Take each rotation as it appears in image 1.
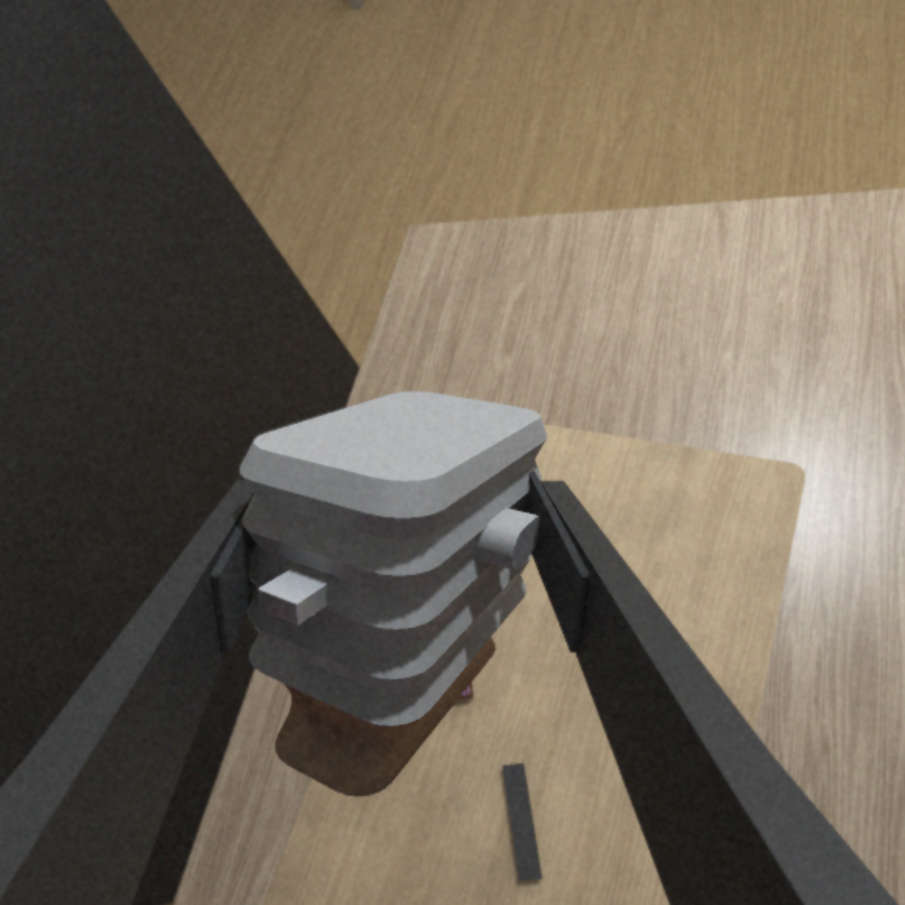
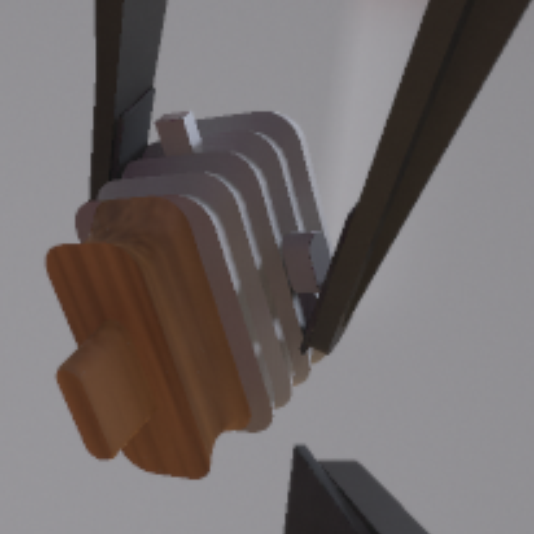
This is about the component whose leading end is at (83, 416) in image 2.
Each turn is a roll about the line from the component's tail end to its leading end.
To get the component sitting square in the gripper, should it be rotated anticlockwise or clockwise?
Anticlockwise
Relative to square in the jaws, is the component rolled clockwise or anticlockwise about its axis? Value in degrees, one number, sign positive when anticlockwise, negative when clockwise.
-30.8
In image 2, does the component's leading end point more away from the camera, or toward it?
Toward
